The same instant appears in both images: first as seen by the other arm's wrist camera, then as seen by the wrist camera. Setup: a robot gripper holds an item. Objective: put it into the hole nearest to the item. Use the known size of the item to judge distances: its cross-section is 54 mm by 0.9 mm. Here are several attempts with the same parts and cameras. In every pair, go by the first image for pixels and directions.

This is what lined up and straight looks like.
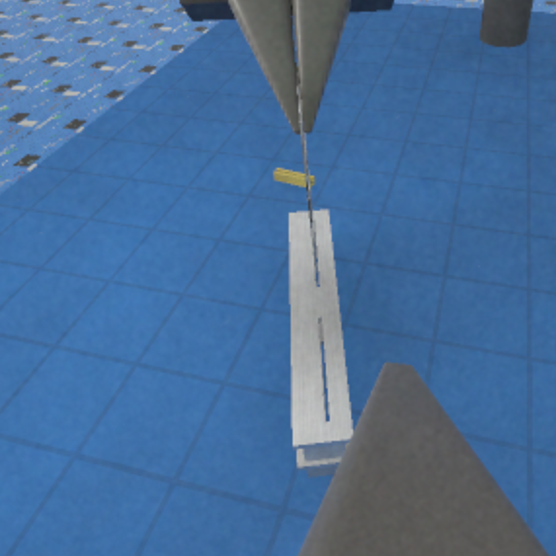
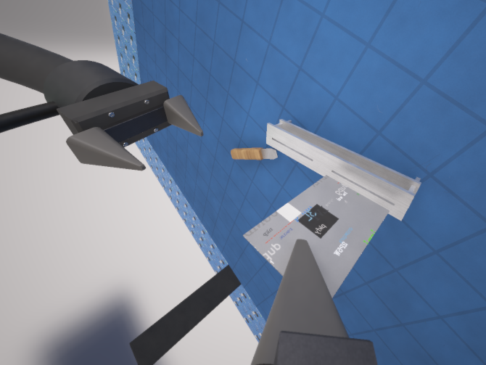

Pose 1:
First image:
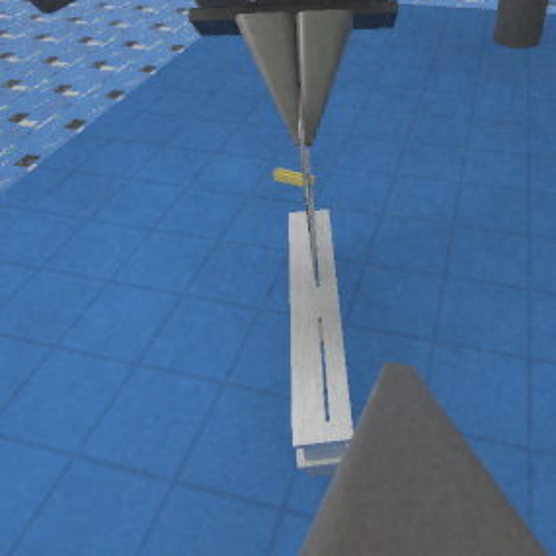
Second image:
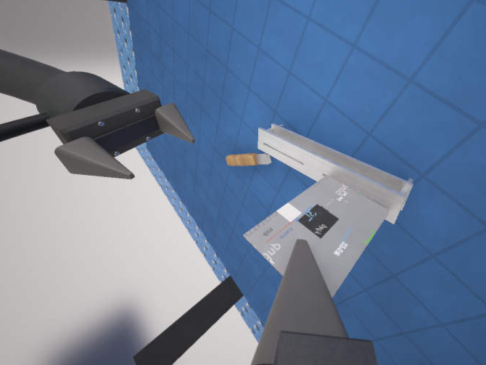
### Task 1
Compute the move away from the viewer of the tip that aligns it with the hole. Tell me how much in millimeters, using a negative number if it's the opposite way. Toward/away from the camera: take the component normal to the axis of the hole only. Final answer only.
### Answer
-4

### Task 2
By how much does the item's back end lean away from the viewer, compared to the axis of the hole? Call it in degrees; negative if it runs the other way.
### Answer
0
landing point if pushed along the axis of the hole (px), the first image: (314, 246)
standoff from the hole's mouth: 0 mm

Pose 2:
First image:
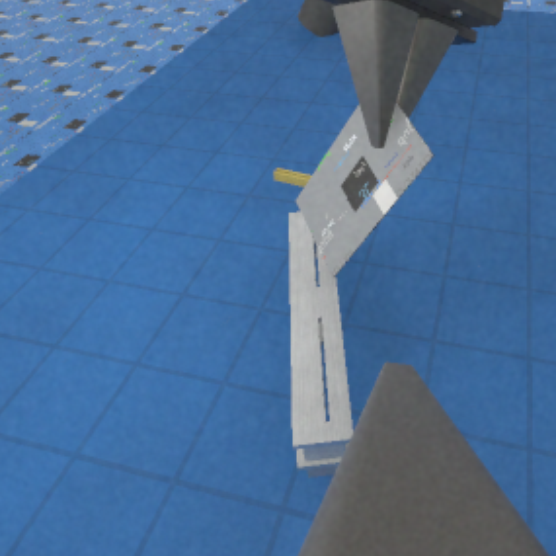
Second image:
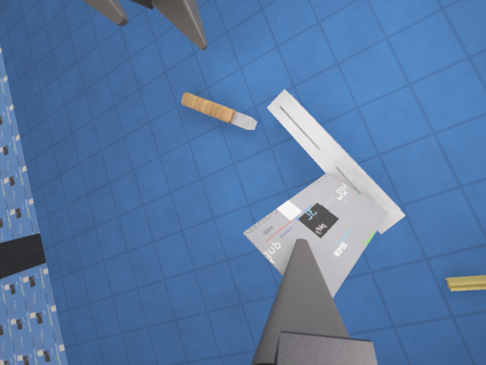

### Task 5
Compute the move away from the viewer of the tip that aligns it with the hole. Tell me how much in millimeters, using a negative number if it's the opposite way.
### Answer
4
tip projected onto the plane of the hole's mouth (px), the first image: (315, 255)
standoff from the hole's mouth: 13 mm
